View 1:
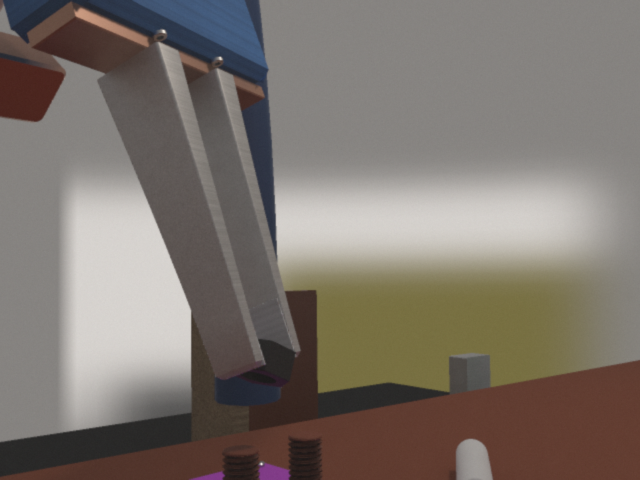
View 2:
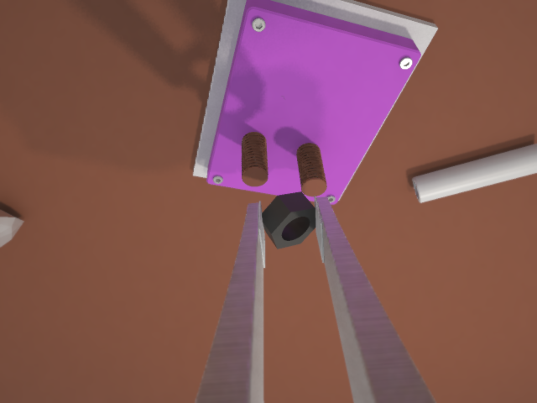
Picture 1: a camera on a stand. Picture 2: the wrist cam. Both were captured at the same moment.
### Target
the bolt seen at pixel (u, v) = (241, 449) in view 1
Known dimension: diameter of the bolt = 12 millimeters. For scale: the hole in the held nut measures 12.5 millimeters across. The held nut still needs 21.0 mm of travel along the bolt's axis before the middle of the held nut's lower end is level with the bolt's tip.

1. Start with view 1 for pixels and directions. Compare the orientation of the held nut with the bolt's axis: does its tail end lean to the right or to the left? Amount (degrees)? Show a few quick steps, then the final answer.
Leading end at [257, 377]
10 mm back along its center line: [265, 348]
If it were straight, that would be at [257, 346]
The difference has a component of 7.5 px to the right
At about 3.01 px/mm, that's 7.5 / 3.01 = 2.5 mm
Its tail end leans asin(2.5 / 10) = 14° that way, so its leading end points to the left
Final answer: 14° right
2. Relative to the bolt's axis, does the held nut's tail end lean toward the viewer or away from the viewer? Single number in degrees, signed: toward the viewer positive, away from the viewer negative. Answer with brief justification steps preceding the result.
If it were straight, the held nut would be seen about 82° from end-on
It's seen about 103° from end-on
Its tail end leans 103 - 82 = 21° away from the viewer, so its leading end points toward the viewer
Final answer: -21
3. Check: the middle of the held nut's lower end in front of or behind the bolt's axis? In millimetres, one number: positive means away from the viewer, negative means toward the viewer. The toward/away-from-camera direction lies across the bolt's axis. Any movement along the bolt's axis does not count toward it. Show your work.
View 1: leading end at [257, 377], bolt at [241, 449]
View 2: leading end at [282, 211], bolt at [255, 177]
Let g be the gap along the axis, d the offset away from view 1's camera, and s the offset to the right in view 1
s ≈ 5.6 mm
In view 1 it looks 22.5 mm out along the axis: 0.97 g + 0.24 d = 22.5
In view 2 it looks 10.6 mm across the axis (right is positive): 0.8 d + 0.6 s = 10.6
Solving: g = 21.0 mm, d = 9.0 mm
Final answer: 9.0
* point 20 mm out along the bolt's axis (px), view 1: [240, 385]
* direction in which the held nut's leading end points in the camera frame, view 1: [-0.20, 0.89, -0.42]
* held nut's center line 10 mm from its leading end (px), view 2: [295, 228]
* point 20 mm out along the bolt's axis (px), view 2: [255, 212]
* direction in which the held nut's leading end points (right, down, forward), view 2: [-0.47, -0.63, 0.62]
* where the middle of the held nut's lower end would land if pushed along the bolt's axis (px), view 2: [279, 175]
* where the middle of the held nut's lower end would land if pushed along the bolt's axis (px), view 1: [258, 441]
